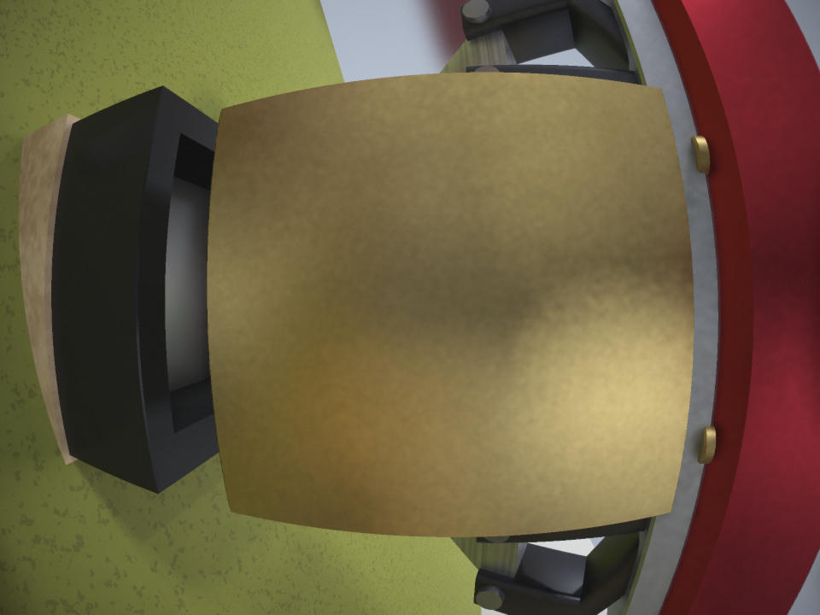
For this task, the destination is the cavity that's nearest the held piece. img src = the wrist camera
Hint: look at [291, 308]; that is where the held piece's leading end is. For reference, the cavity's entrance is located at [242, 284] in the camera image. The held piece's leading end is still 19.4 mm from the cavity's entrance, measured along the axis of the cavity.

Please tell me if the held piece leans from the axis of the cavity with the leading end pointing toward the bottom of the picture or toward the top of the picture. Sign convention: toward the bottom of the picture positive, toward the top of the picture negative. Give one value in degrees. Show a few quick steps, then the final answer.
Leading end at [291, 308]
50 mm back along its center line: [575, 302]
If it were straight, that would be at [574, 317]
The difference has a component of 15.1 px toward the top of the picture
At about 5.83 px/mm, that's 15.1 / 5.83 = 2.6 mm
Its back end leans asin(2.6 / 50) = 3° that way, so its leading end points toward the bottom of the picture
So: 3

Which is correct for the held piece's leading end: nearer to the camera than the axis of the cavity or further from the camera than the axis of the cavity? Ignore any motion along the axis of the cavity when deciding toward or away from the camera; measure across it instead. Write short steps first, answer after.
Leading end at [291, 308], cavity at [242, 284]
Gap along the axis ≈ 19.4 mm
Pushed straight in, it lands at [206, 305]
Its miss has a component of 35.7 px nearer to the camera
Scale that way ≈ 2.48 px/mm
Offset = 35.7 / 2.48 = 14.4 mm
So: nearer

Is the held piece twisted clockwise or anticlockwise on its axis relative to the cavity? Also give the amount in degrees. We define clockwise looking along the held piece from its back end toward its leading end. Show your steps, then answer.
Across its leading end, its midline runs from [293, 174] to [299, 443]
Matched to the cavity, that would run from [291, 172] to [301, 441]
So it's rolled about 2° clockwise
So: 2° clockwise

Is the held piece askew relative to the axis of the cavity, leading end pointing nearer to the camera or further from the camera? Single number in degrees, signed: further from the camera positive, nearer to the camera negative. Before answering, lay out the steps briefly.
If it were straight, the held piece would be seen about 66° from end-on
It's seen about 65° from end-on
Its back end leans 66 - 65 = 1° nearer to the camera, so its leading end points further from the camera
So: 1
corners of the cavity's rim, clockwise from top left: [180, 132], [293, 197], [289, 374], [174, 433]
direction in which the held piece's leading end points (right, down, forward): [-0.99, 0.02, 0.11]
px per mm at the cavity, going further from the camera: 2.2
